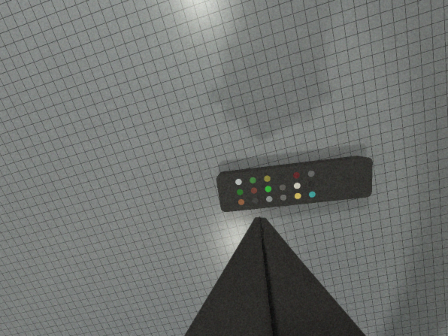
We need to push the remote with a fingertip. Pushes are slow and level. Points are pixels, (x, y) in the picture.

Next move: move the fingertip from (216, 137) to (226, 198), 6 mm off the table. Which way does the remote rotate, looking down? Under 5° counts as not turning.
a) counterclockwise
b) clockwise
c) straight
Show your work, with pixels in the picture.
In the picture, it goes mostly down.
The center of mass is at (291, 183).
The push's line passes left of the center of mass.
Pushing down, left of the center of mass, turns it counterclockwise.
Answer: a
